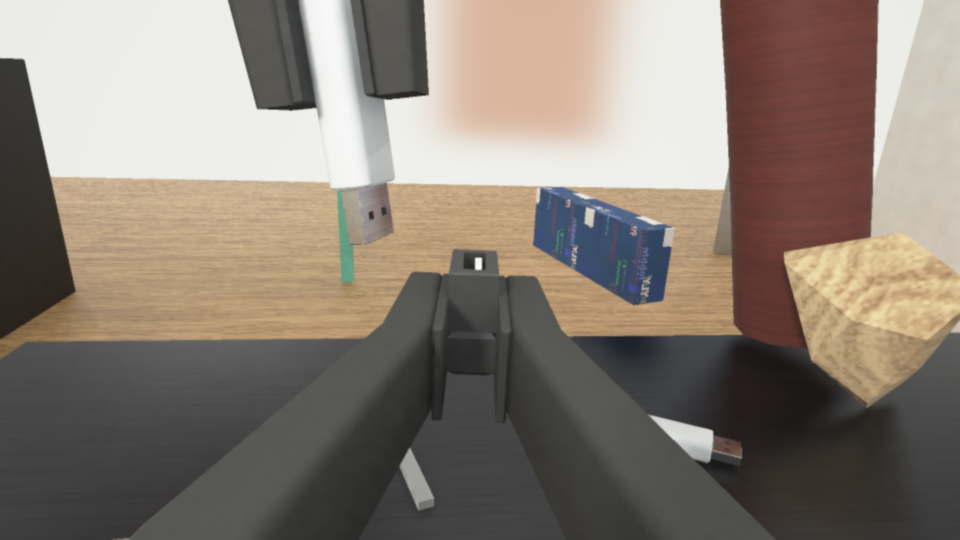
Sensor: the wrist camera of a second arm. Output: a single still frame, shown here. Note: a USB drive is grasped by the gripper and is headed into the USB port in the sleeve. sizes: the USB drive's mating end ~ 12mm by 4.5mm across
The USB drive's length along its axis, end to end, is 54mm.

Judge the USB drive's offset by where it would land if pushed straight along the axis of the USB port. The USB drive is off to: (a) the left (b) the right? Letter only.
a
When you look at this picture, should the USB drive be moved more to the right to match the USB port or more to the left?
right
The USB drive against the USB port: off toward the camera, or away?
away
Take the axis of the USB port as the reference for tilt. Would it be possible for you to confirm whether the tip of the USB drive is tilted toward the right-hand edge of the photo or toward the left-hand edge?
It is tilted toward the right-hand edge.
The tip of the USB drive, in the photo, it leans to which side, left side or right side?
right
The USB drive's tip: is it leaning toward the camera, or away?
toward
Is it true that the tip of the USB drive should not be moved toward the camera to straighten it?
Yes
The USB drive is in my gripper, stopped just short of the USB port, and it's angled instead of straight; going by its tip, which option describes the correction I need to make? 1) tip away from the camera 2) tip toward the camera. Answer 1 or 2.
1
